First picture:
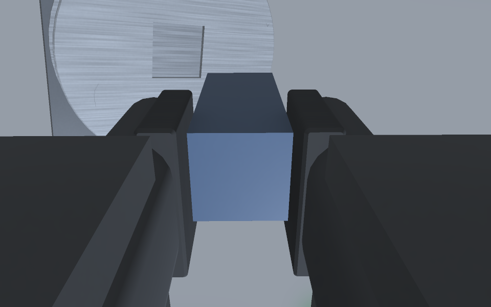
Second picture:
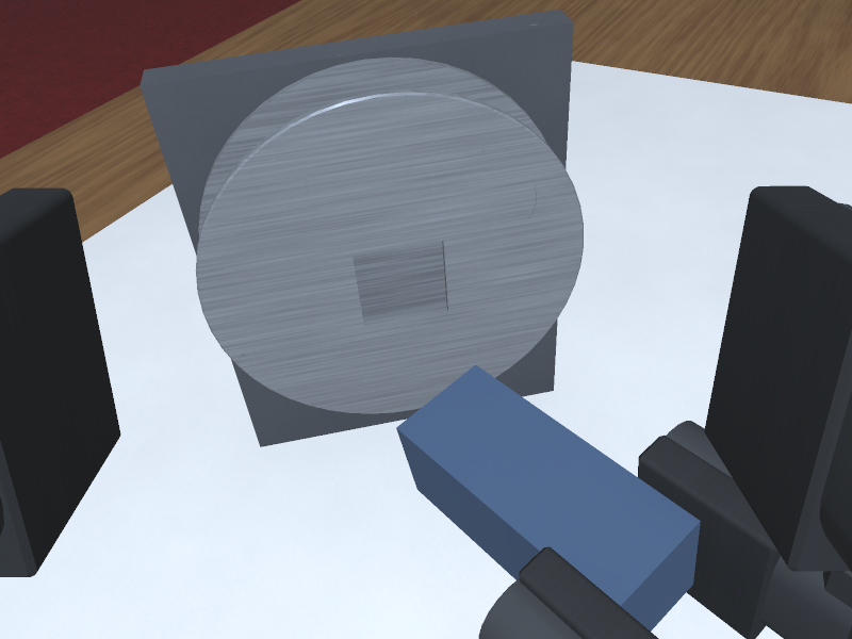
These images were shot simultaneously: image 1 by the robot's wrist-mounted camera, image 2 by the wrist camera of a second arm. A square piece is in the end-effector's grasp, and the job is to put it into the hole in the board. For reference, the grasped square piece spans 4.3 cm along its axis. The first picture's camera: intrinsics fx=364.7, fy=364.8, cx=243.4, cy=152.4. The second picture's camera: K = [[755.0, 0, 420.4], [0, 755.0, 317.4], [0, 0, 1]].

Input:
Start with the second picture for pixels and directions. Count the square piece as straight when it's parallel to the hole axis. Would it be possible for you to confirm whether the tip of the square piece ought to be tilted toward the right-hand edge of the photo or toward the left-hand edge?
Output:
It ought to be tilted toward the right-hand edge.
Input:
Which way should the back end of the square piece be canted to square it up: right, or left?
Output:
It should be canted left.
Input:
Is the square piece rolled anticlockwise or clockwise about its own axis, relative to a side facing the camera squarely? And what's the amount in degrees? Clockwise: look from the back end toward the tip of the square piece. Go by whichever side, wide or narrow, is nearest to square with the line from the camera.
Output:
clockwise, 22 degrees
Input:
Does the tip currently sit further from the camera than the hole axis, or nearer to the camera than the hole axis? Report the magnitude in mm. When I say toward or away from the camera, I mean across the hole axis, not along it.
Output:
nearer, 6 mm
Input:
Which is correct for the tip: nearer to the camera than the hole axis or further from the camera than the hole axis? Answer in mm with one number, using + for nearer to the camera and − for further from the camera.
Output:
6
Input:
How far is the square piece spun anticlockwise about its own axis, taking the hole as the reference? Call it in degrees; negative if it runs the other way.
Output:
7
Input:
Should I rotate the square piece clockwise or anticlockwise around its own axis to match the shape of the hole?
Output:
clockwise
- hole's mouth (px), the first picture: (178, 51)
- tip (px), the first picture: (240, 103)
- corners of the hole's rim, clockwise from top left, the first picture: (153, 22), (204, 25), (201, 78), (152, 78)
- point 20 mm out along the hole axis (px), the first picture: (200, 62)
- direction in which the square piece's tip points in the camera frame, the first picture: [-0.01, -0.43, 0.90]
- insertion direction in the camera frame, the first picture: [-0.50, -0.39, 0.77]
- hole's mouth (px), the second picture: (402, 285)
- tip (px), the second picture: (445, 428)
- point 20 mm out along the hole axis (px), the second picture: (418, 343)
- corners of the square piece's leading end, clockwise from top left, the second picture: (396, 427), (475, 364), (489, 428), (417, 489)
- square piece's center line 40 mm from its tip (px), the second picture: (637, 582)
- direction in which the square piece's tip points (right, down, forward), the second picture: [-0.64, -0.44, 0.64]
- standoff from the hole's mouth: 48 mm
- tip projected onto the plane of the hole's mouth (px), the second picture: (399, 264)
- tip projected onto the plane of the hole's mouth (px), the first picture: (178, 67)
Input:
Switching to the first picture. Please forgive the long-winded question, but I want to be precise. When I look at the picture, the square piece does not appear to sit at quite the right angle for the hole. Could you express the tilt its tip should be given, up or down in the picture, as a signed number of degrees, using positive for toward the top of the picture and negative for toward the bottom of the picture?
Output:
-14°
